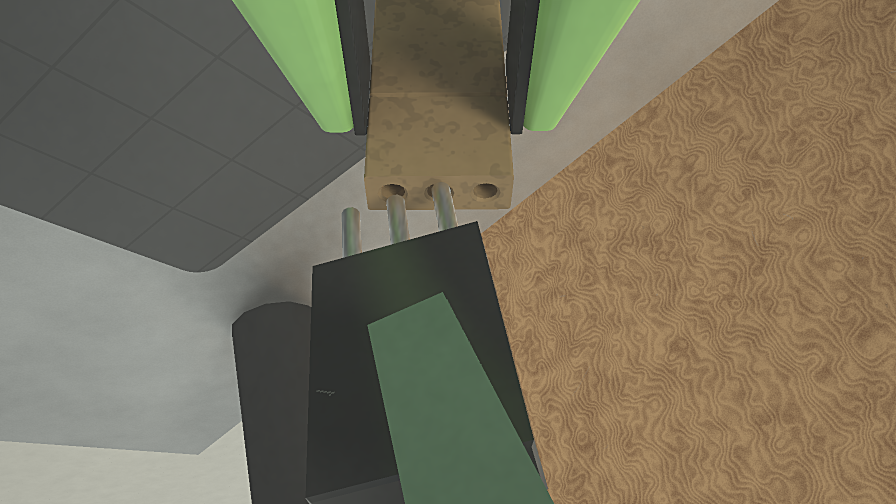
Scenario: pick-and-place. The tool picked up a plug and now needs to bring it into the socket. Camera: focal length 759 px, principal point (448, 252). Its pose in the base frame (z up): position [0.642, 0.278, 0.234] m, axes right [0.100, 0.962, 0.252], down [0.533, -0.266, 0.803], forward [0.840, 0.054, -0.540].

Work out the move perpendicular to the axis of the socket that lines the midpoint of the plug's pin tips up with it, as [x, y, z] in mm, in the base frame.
[0.7, 4.5, 1.1]
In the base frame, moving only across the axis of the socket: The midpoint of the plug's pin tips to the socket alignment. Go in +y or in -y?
+y
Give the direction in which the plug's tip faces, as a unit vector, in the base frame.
[0.32, 0.09, -0.94]
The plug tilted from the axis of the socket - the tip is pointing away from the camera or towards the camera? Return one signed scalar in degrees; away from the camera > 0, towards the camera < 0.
+18
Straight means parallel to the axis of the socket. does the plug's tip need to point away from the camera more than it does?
no
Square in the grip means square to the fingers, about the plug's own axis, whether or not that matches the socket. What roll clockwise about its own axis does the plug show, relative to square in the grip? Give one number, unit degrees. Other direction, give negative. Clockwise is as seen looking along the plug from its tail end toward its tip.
+1
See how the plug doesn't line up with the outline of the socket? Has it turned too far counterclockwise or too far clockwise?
counterclockwise
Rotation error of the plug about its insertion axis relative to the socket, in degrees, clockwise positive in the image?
-13
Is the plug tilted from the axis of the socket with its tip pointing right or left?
Left
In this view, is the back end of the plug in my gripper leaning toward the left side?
No
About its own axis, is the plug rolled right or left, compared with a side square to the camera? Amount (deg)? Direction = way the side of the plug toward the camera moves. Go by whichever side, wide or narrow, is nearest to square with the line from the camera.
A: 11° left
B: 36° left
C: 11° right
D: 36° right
A
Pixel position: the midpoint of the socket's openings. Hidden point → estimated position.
(439, 193)
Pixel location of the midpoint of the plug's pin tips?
(395, 202)
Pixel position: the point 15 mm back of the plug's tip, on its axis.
(406, 292)
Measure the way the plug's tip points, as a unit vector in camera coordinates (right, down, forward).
[-0.12, -0.61, 0.78]
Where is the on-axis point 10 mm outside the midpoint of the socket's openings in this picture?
(439, 269)
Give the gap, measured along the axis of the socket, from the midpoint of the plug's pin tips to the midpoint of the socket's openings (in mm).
1.3 mm
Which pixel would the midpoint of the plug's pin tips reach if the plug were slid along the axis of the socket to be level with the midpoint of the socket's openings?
(395, 192)
